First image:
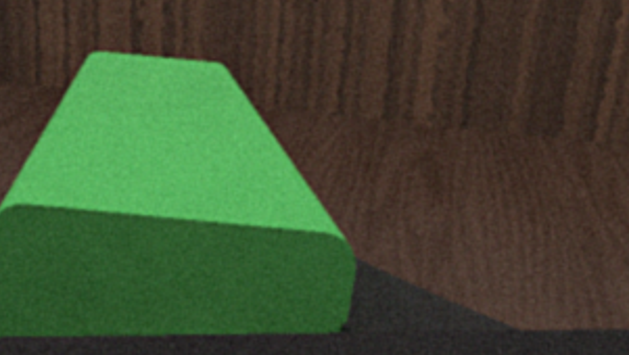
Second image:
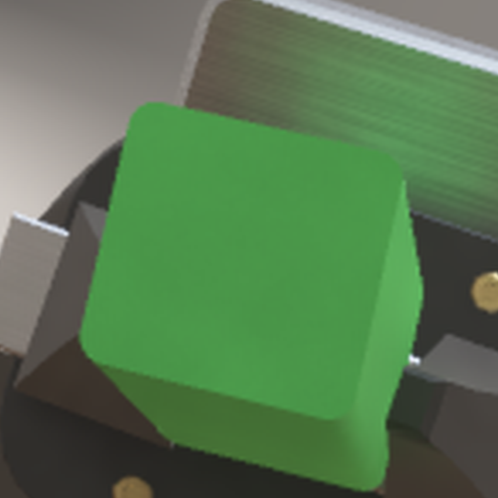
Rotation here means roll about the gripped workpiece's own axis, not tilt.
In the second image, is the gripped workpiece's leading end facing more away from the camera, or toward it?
toward
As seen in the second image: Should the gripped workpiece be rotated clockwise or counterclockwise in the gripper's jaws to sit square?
clockwise
